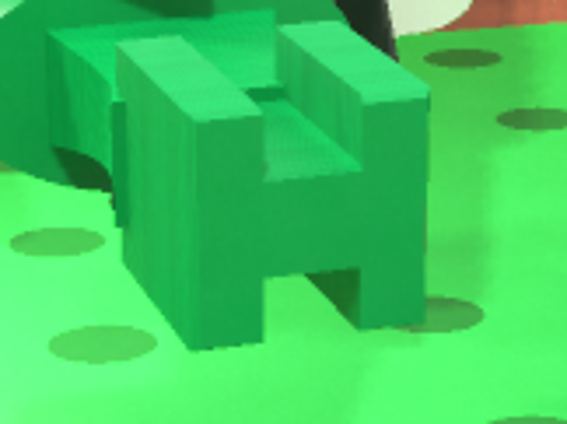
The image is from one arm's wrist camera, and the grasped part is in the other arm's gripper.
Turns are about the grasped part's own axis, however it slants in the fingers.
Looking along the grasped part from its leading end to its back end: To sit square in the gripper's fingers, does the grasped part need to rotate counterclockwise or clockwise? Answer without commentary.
counterclockwise
